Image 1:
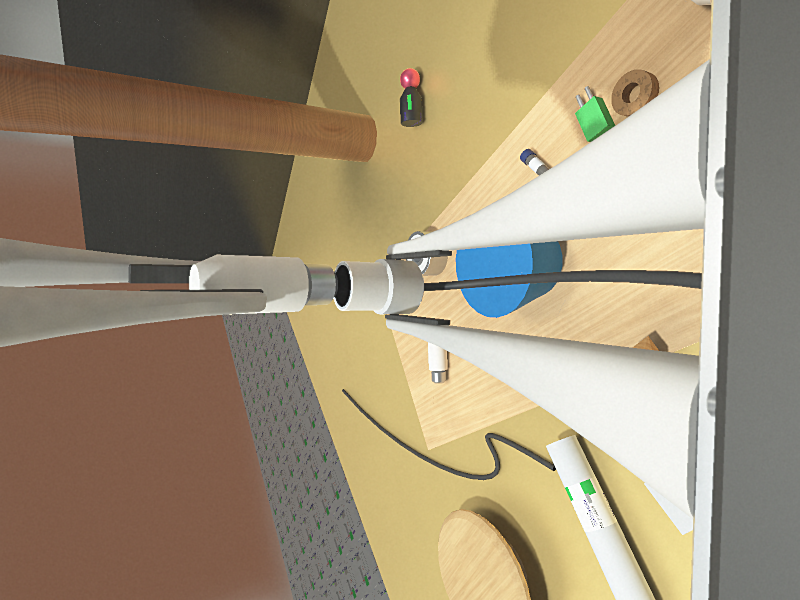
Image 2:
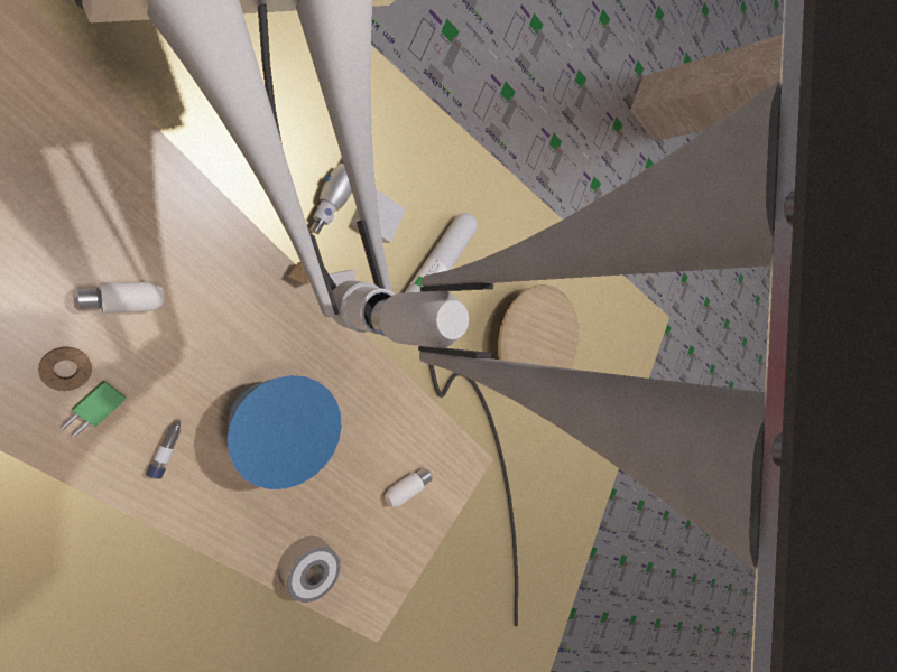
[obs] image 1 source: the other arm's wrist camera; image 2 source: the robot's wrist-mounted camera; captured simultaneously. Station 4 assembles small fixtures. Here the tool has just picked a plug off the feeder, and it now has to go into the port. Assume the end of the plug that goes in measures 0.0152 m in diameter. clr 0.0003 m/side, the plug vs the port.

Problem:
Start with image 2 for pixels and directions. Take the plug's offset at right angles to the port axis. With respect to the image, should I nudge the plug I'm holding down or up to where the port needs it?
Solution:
up
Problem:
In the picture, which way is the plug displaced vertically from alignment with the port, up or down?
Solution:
Down
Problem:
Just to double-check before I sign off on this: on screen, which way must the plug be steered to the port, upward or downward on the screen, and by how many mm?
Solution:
Upward, 2 mm
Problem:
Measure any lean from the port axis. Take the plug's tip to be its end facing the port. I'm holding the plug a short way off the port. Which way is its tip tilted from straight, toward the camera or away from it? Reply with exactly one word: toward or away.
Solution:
away
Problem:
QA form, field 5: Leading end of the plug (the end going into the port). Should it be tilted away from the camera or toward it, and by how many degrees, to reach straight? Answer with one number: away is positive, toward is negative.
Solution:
-2°
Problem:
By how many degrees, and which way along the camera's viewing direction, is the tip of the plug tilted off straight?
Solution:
2° away from the camera
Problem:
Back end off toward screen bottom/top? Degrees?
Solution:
Toward screen top, 6°
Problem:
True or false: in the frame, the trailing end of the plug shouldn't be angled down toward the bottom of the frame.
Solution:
False
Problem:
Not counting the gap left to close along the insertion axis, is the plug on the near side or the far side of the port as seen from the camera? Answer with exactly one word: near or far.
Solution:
far
